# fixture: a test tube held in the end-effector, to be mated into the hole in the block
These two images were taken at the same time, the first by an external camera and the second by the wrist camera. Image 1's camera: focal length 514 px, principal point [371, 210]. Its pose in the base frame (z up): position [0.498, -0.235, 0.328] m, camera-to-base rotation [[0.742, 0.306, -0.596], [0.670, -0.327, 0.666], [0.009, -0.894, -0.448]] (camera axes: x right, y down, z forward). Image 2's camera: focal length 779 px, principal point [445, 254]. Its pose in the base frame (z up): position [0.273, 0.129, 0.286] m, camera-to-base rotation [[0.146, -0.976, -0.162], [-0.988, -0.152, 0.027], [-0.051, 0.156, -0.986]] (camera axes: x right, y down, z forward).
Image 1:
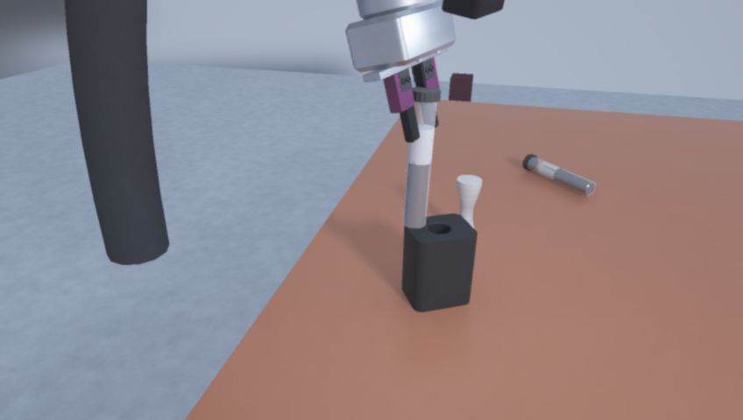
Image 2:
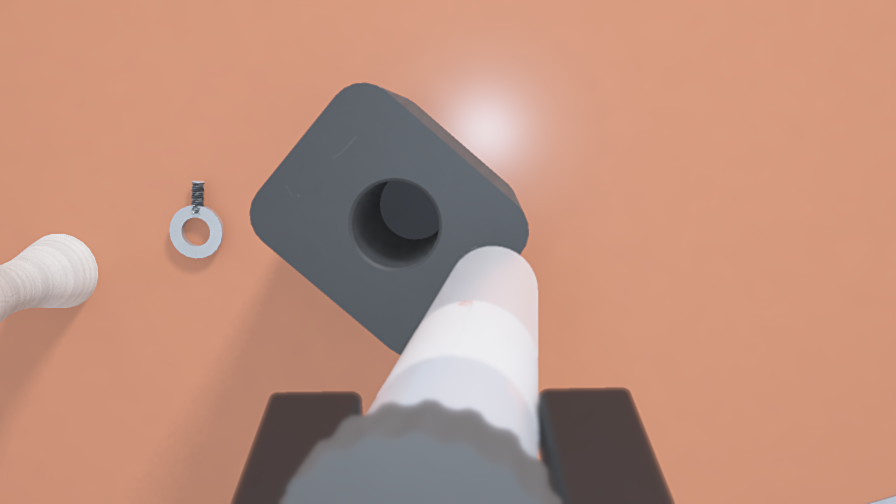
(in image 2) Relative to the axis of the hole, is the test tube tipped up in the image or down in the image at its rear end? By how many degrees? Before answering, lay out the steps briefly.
Leading end at [493, 289]
50 mm back along its center line: [478, 342]
If it were straight, that would be at [495, 342]
The difference has a component of 0.9 px down in the image
At about 5.1 px/mm, that's 0.9 / 5.1 = 0.2 mm
Its rear end leans asin(0.2 / 50) = 0° that way
Answer: 0°
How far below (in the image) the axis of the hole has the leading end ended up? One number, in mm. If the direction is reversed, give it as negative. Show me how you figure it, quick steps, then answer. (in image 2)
Leading end at [493, 289], hole at [394, 225]
Gap along the axis ≈ 11.6 mm
Pushed straight in, it lands at [492, 280]
Its miss has a component of 54.9 px down in the image
Scale that way ≈ 3.7 px/mm
Offset = 54.9 / 3.7 = 14.8 mm
Answer: +14.8
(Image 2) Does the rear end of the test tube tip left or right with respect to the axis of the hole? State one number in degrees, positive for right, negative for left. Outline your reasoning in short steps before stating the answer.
Leading end at [493, 289]
50 mm back along its center line: [478, 342]
If it were straight, that would be at [495, 342]
The difference has a component of 17.3 px left
At about 5.27 px/mm, that's 17.3 / 5.27 = 3.3 mm
Its rear end leans asin(3.3 / 50) = 4° that way, so its leading end points right
Answer: -4
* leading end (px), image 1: [413, 224]
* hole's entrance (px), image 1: [439, 228]
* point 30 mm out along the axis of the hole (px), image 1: [441, 201]
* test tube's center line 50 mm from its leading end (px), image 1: [417, 175]
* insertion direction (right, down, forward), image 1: [-0.01, 0.89, 0.45]
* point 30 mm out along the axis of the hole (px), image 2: [379, 240]
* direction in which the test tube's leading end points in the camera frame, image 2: [0.12, -0.16, 0.98]
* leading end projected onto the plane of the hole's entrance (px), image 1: [413, 234]
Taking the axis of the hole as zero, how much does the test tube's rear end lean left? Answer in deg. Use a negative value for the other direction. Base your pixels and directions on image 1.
-1
